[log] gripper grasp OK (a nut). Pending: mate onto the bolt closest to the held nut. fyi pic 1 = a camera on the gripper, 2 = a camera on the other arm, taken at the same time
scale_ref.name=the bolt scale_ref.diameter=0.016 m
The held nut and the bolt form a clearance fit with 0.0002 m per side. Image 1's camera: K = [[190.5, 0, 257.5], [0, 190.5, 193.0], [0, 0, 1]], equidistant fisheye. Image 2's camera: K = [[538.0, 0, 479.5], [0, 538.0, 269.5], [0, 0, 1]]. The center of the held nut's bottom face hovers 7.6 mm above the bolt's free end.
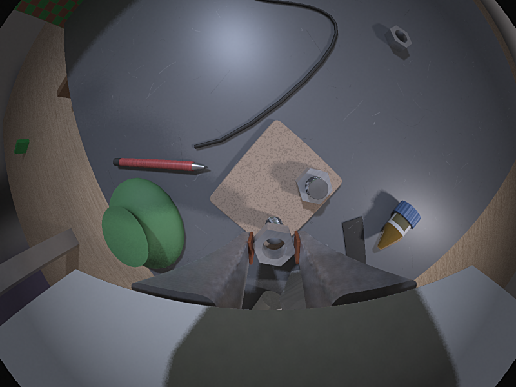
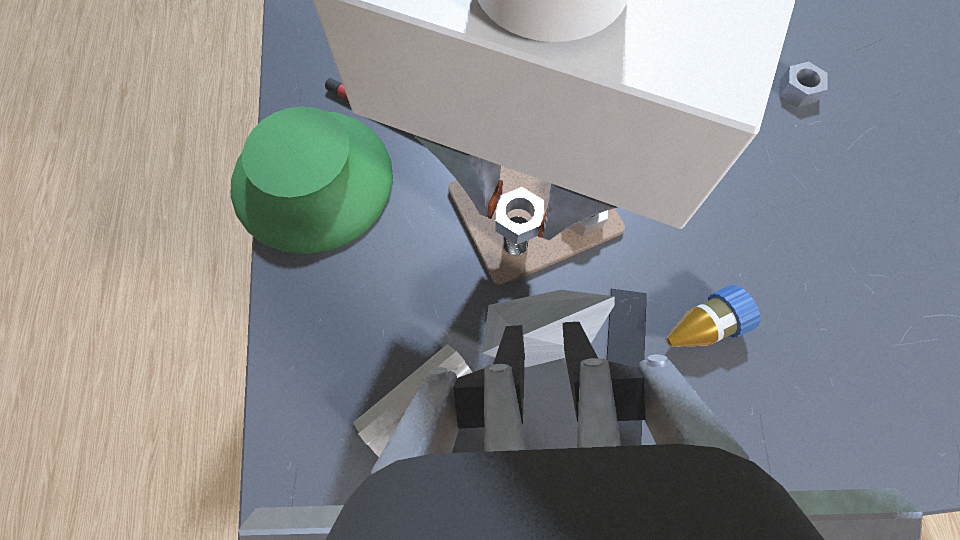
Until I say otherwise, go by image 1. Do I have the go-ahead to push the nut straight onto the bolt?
Yes. It's lined up and straight, so push it straight on.

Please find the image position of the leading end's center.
(274, 240)

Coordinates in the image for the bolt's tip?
(274, 235)

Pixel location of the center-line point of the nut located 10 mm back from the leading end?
(274, 246)

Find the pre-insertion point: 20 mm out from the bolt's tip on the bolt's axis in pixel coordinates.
(274, 248)

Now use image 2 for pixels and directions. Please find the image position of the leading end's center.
(518, 221)

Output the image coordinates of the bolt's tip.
(517, 227)

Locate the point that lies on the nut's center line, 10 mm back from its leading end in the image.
(519, 213)

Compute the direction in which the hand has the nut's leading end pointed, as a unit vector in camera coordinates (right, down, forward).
[0.01, 0.36, 0.93]

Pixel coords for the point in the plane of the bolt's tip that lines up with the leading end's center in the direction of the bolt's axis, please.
(517, 227)

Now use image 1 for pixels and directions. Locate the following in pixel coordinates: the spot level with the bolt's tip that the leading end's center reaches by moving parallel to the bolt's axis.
(274, 235)
